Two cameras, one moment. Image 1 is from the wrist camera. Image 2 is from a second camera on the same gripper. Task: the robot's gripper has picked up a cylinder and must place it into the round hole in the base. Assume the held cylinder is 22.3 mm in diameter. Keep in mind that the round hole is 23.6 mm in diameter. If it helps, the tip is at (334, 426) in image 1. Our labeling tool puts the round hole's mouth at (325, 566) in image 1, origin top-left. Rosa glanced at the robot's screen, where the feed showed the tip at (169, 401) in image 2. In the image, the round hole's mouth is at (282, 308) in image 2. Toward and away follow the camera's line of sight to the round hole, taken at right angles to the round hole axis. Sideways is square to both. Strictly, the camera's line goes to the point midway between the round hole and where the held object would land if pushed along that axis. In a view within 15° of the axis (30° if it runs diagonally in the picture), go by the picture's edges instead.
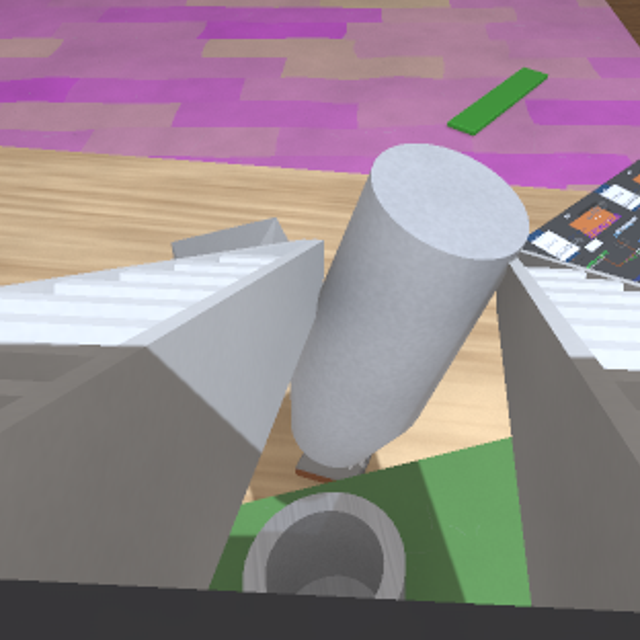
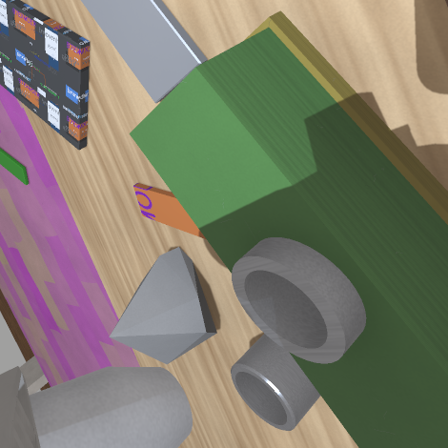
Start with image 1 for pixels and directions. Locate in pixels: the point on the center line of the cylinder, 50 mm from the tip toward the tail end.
(444, 211)
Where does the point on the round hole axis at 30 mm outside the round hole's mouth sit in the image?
(316, 475)
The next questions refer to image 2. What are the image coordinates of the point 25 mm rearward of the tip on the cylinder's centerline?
(79, 440)
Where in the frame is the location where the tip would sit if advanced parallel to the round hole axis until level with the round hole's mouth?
(276, 296)
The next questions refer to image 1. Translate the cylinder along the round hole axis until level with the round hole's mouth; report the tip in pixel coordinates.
(344, 566)
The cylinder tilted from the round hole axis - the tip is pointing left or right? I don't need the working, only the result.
left
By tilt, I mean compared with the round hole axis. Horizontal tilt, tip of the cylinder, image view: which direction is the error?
Left
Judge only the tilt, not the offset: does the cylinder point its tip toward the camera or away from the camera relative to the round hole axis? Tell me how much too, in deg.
away, 6.3°
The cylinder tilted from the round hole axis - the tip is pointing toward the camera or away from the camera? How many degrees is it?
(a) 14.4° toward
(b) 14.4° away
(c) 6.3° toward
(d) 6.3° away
d
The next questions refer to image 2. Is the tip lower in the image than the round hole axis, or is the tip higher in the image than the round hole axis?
higher
